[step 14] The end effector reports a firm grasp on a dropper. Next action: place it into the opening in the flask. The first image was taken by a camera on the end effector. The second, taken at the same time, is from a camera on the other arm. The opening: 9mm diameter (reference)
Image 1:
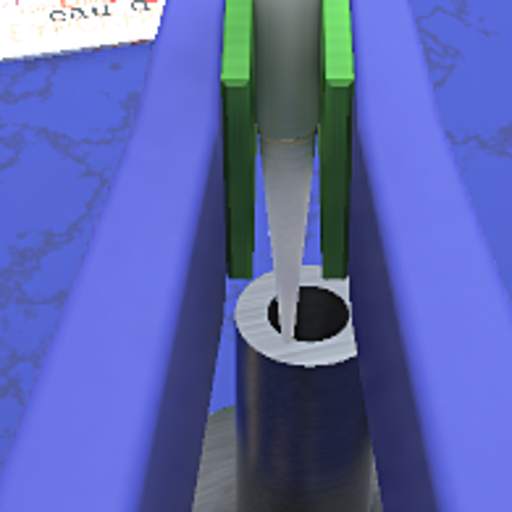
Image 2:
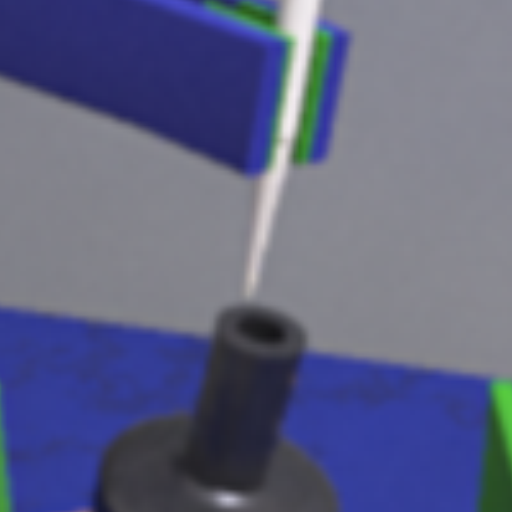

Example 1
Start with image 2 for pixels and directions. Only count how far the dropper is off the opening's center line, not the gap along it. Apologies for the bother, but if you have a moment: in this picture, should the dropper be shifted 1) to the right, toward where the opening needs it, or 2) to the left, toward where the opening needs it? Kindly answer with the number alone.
1
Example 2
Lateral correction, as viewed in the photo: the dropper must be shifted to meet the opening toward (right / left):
Right
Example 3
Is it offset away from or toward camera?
Away
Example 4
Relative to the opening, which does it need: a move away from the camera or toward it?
toward
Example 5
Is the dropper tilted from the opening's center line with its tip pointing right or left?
Right
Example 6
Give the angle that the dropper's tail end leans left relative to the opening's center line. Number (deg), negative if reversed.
4
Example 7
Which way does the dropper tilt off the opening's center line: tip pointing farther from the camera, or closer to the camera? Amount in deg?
Closer, 4°
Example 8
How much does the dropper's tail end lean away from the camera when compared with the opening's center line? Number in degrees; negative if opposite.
4
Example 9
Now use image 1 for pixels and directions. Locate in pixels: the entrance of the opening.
[308, 313]
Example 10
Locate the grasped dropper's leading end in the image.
[287, 339]
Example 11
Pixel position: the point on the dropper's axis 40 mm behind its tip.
[287, 29]
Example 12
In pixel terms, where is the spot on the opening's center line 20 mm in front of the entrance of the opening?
[312, 162]
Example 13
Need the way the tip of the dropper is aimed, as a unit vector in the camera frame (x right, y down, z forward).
[0.00, 0.84, 0.54]
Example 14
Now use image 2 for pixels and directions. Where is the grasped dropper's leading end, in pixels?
[247, 296]
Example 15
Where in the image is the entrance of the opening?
[261, 330]
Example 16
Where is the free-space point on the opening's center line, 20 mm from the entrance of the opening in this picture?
[289, 226]
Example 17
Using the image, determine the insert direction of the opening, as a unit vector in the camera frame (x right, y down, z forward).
[-0.21, 0.82, 0.53]
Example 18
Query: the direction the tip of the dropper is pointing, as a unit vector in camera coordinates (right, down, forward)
[-0.16, 0.87, 0.47]
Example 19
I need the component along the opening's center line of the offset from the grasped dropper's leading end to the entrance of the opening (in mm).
2.3 mm
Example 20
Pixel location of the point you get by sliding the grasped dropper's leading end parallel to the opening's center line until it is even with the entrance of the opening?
[244, 307]
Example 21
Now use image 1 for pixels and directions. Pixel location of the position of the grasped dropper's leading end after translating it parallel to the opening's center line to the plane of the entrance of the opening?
[287, 356]
